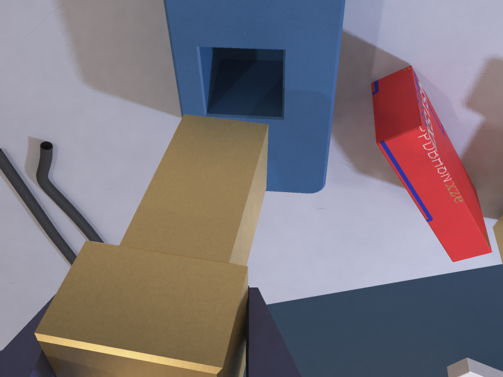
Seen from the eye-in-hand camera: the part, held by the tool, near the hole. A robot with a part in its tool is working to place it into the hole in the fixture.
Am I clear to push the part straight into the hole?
Not yet. Tilt the part's rear end 5 degrees to the right and 2 degrees further from the camera, pivoting on its leading end. Then guide it straight in.

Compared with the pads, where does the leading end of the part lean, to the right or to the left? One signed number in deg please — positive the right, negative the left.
11

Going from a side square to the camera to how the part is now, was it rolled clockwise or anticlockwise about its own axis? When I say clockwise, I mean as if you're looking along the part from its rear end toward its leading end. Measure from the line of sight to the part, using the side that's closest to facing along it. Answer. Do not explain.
anticlockwise

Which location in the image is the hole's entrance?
[242, 84]

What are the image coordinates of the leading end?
[226, 152]

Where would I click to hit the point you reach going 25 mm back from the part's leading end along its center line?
[208, 203]

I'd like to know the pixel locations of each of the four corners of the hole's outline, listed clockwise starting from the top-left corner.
[198, 48], [283, 51], [281, 118], [206, 114]

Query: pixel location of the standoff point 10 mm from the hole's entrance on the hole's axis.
[239, 100]

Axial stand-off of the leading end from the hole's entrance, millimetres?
38.7 mm

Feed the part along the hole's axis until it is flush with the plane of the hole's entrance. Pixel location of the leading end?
[240, 86]
